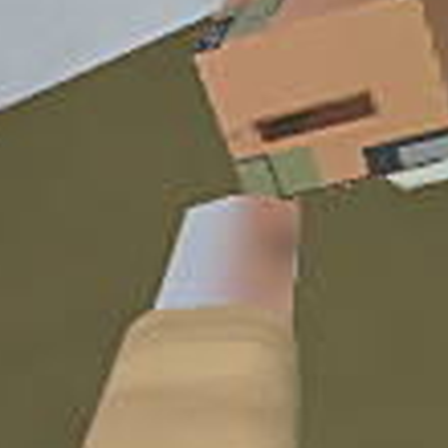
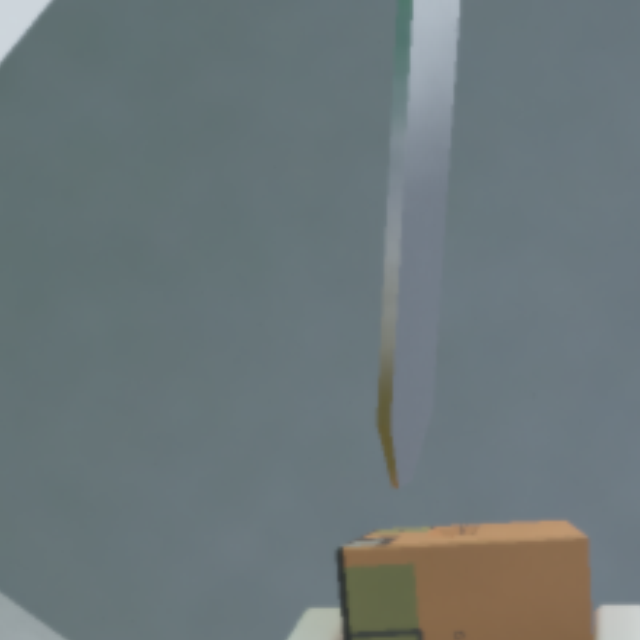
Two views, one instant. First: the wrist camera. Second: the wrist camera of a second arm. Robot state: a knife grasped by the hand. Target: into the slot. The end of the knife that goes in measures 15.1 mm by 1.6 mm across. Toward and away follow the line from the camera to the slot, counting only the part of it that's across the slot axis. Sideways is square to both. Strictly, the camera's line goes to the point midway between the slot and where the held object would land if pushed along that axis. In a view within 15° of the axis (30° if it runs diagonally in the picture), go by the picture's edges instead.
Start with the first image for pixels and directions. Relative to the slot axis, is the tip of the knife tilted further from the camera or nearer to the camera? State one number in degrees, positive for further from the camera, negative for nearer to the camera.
14
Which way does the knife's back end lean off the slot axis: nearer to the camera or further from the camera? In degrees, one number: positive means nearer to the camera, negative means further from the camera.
14
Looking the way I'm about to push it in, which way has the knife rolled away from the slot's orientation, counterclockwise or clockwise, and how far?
Clockwise, 14°.
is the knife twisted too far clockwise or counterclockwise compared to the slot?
clockwise
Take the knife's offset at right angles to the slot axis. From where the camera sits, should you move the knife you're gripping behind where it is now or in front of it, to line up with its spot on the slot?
In front
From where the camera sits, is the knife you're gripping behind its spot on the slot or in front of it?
Behind
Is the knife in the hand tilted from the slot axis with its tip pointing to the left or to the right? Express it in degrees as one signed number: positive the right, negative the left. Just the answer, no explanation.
-3
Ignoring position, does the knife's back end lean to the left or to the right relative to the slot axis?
right
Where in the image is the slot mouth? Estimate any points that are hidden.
(314, 121)
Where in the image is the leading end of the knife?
(247, 197)
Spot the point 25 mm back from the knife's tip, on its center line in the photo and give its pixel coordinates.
(237, 246)
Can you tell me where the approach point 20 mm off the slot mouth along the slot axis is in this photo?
(289, 183)
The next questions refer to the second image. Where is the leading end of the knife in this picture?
(402, 484)
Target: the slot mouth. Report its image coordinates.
(453, 531)
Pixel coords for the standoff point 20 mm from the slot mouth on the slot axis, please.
(441, 342)
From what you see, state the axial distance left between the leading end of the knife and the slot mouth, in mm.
5.3 mm
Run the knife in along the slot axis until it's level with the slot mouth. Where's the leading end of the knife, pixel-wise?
(405, 528)
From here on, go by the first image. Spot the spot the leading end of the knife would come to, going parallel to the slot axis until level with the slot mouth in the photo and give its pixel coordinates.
(254, 181)
